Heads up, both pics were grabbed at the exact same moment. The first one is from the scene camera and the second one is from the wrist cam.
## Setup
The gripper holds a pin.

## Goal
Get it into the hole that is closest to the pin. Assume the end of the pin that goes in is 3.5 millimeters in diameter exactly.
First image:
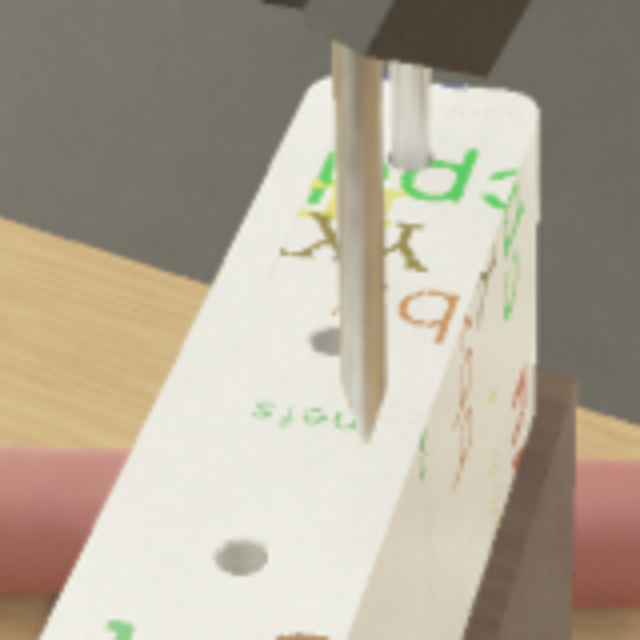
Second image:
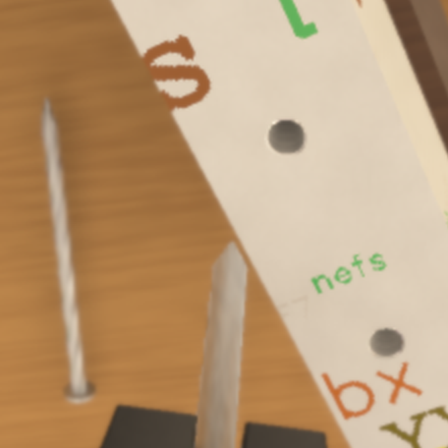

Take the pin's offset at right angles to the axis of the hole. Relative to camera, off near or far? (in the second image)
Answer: Far

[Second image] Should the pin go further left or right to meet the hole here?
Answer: right

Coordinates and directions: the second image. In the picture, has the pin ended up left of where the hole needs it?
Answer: Yes
